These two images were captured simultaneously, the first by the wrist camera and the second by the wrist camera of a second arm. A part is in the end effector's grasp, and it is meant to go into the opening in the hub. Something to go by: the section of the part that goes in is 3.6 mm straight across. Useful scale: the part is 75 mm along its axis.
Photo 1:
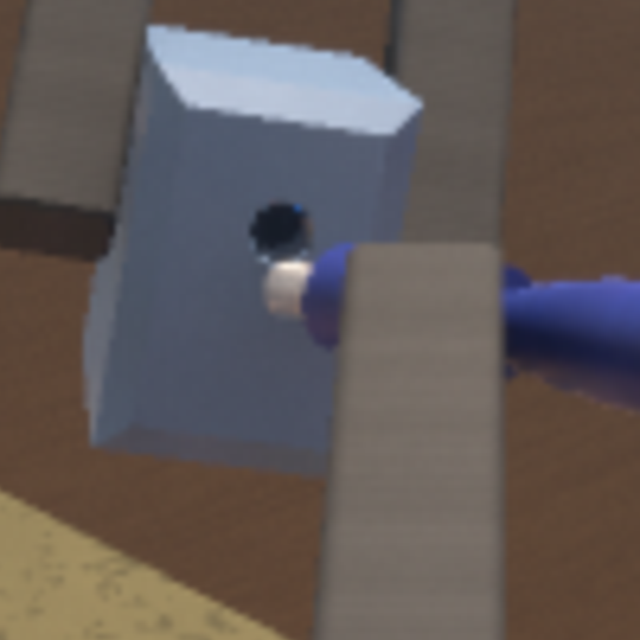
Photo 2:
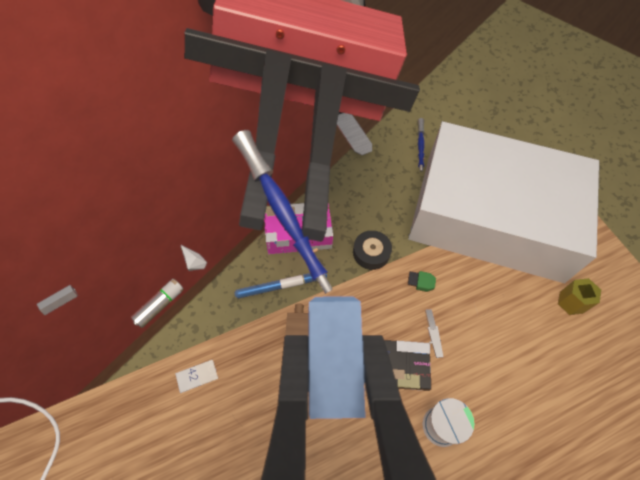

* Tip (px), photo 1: (285, 288)
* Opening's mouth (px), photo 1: (280, 233)
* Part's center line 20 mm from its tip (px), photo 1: (465, 318)
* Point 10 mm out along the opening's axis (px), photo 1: (293, 254)
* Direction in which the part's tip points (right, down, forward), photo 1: [-0.64, 0.05, 0.76]
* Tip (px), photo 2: (329, 291)
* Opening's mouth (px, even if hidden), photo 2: (330, 300)
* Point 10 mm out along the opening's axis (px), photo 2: (330, 275)
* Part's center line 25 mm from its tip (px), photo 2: (298, 237)
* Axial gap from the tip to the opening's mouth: 4.1 mm
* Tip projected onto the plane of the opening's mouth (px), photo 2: (329, 301)
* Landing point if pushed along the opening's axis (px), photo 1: (280, 279)

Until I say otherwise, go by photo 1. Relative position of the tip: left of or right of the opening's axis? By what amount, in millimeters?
0.0 mm

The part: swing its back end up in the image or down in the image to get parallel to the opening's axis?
Down

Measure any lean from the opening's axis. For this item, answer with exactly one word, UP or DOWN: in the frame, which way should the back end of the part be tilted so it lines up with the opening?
DOWN

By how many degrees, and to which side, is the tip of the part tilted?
29.7° to the left

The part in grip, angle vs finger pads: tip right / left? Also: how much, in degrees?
38.2 degrees left

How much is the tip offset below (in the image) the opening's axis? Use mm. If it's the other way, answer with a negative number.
3.2

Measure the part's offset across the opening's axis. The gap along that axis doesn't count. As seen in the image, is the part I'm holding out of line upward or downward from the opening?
downward
